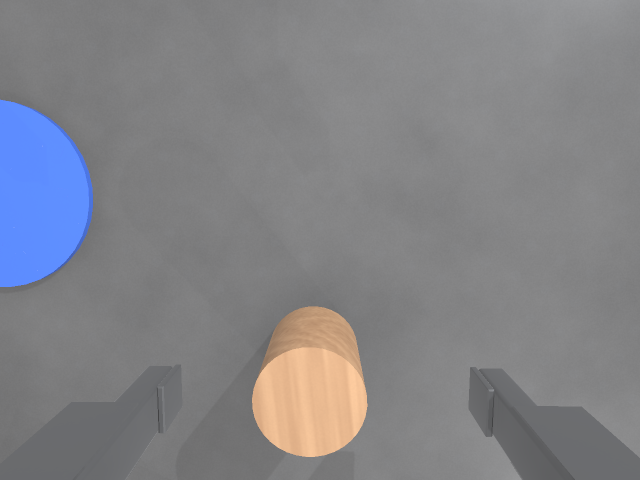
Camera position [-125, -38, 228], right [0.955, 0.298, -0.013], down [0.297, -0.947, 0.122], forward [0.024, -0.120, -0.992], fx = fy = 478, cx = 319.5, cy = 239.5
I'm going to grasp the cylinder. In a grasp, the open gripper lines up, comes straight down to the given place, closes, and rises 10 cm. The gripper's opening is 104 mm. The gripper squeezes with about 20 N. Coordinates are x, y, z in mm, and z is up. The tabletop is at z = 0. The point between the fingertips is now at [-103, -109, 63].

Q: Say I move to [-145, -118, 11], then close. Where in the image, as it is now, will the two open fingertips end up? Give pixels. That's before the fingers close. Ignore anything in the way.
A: [124, 329] and [344, 331]

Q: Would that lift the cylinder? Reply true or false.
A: false

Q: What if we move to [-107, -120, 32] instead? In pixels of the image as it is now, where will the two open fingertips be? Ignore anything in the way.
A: [187, 375] and [430, 378]

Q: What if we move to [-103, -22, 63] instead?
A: [249, 153] and [554, 154]

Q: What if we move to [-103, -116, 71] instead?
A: [169, 414] and [469, 417]

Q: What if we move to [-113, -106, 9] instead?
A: [196, 325] and [416, 327]

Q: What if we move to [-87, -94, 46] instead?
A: [243, 343] and [506, 345]

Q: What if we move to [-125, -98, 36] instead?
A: [157, 319] and [408, 320]
